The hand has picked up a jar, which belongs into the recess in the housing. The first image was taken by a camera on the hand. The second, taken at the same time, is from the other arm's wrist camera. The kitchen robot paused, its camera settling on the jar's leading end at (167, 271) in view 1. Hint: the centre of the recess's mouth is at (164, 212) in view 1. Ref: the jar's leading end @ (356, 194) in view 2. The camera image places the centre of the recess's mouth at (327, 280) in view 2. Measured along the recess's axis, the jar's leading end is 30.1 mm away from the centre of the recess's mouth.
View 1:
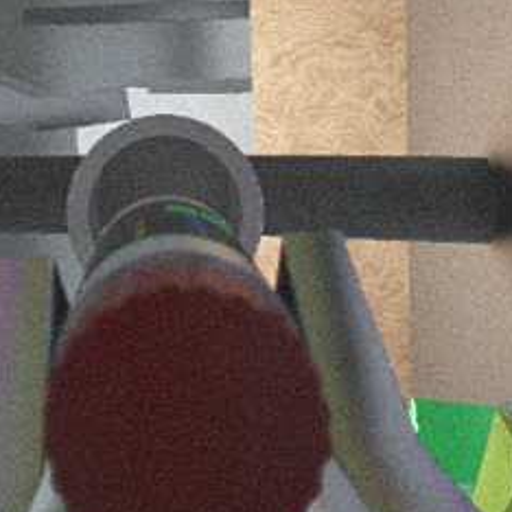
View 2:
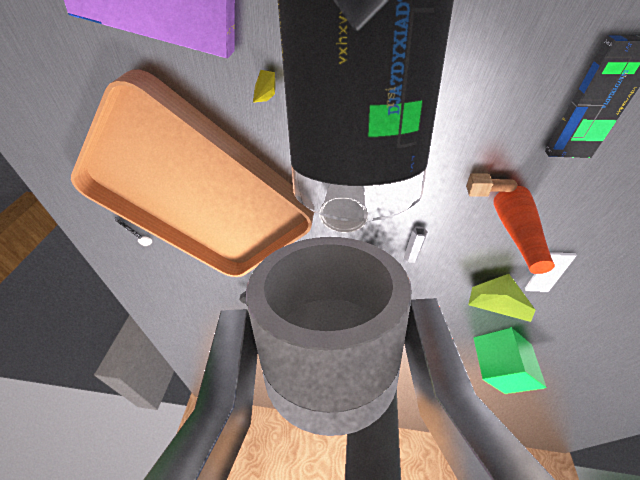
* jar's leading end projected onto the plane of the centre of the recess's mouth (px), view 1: (165, 245)
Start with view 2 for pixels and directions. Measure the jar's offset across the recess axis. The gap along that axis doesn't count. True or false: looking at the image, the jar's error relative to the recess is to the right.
True
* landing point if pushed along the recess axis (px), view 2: (354, 282)
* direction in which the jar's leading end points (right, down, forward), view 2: [0.03, 0.84, 0.54]
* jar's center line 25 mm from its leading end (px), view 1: (171, 303)
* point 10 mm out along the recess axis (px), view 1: (165, 218)
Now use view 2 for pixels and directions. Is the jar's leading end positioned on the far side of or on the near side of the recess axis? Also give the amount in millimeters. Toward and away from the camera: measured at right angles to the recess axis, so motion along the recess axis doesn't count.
0.7 mm to the near side
